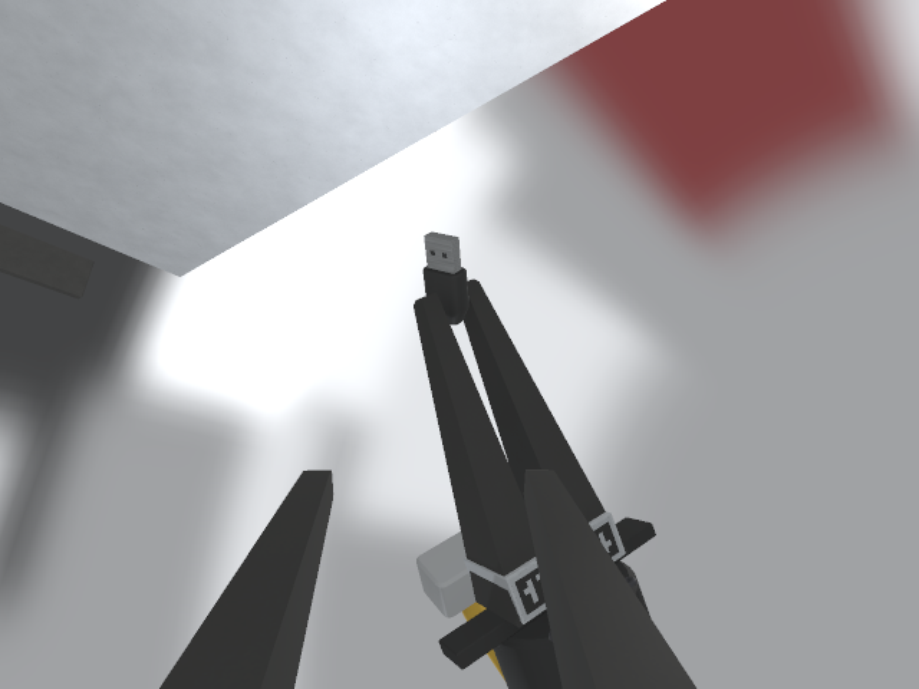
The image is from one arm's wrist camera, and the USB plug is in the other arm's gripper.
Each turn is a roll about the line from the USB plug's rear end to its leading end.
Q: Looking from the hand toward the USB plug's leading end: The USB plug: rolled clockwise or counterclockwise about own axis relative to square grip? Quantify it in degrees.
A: 18.4 degrees clockwise
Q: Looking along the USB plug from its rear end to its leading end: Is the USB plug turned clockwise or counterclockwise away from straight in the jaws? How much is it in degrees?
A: 18.4 degrees clockwise
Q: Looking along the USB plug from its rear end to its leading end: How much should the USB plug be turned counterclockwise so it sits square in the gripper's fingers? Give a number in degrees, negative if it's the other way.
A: 18.4
